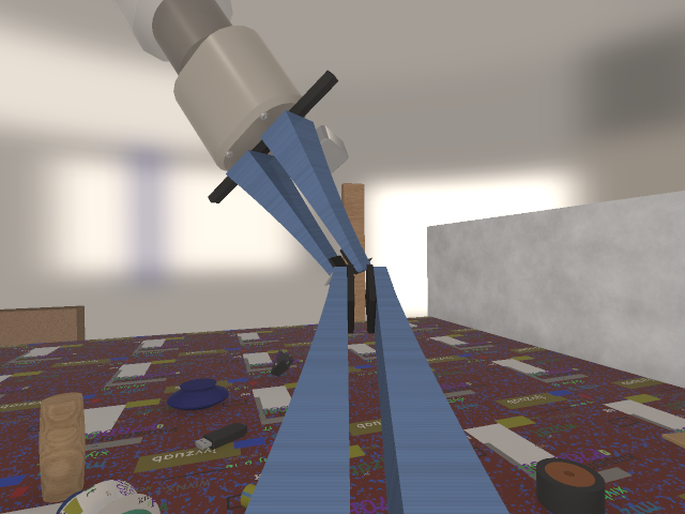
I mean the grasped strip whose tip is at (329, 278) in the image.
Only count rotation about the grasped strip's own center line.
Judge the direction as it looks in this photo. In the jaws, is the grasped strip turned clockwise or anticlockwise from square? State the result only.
anticlockwise
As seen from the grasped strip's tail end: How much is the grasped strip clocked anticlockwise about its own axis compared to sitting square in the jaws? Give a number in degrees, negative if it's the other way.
-19.5
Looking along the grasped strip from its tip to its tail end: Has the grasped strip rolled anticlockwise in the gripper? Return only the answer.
yes
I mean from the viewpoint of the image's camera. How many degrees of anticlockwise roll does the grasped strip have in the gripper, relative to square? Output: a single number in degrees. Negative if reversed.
19.5
